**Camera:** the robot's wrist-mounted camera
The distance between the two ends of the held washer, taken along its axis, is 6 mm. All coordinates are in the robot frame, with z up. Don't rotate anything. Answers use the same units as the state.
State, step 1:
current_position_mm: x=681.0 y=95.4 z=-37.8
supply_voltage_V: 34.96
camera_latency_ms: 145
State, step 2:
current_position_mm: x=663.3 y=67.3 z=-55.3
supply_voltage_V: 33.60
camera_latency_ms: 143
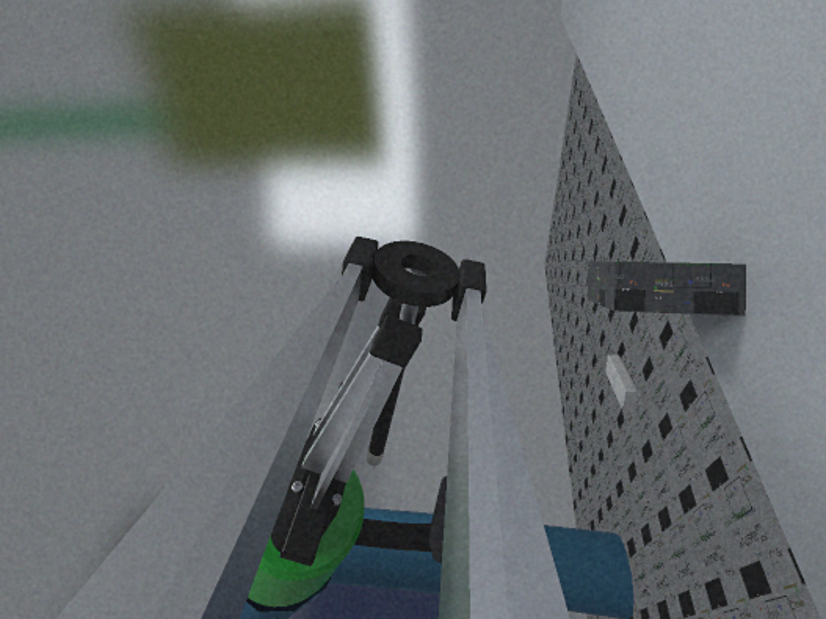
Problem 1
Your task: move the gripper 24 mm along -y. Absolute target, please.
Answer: x=663.3 y=43.3 z=-55.3
